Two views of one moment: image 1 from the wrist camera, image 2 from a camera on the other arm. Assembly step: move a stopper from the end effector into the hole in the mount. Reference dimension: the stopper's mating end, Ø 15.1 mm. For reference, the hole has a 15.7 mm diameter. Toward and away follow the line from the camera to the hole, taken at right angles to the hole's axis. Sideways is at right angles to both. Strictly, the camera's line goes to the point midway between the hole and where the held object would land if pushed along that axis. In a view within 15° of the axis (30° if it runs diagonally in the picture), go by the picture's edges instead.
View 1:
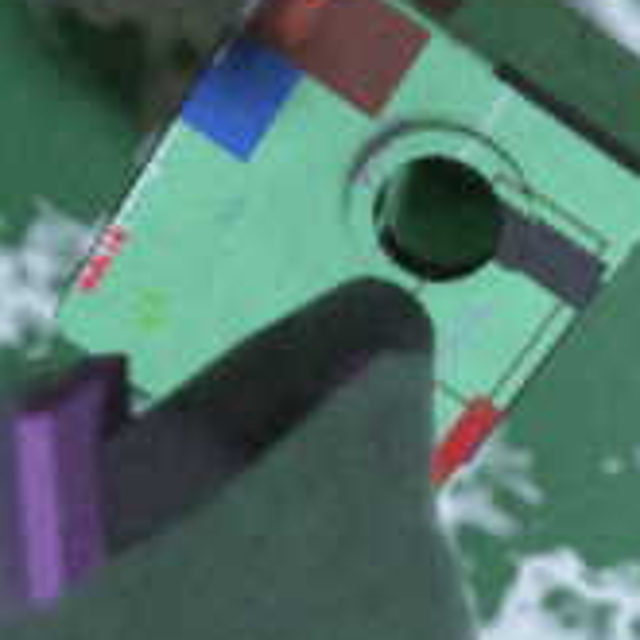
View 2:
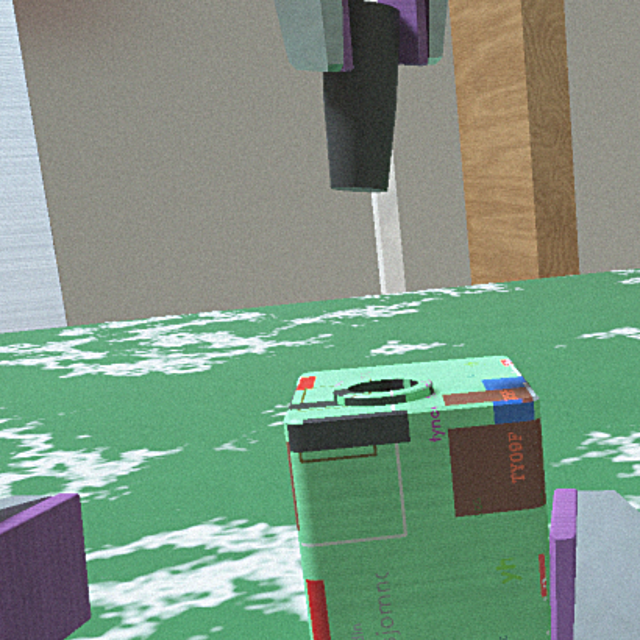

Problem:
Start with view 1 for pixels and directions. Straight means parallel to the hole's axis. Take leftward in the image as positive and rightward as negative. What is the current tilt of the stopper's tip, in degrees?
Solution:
-6.7°
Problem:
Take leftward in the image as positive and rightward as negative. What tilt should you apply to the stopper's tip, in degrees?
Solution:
6.7°
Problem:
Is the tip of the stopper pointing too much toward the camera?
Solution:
Yes
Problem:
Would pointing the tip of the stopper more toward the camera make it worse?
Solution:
Yes
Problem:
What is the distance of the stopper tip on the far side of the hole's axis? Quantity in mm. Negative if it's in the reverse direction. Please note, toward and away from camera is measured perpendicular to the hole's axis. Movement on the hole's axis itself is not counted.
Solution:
-2
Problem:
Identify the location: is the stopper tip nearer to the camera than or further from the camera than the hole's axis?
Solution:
Nearer
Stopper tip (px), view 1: x=375, y=337
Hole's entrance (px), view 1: x=437, y=219
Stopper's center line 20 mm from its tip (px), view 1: x=287, y=425
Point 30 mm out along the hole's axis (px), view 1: x=386, y=302
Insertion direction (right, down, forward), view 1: [0.08, -0.31, 0.95]
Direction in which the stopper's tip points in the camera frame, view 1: [0.22, -0.31, 0.92]
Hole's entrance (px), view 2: x=383, y=385
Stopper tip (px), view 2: x=359, y=189
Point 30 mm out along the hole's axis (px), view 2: x=369, y=248
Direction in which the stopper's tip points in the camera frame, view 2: [-0.04, 0.99, 0.14]
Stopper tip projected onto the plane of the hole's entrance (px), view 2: x=379, y=387
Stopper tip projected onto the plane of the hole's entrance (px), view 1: x=450, y=212
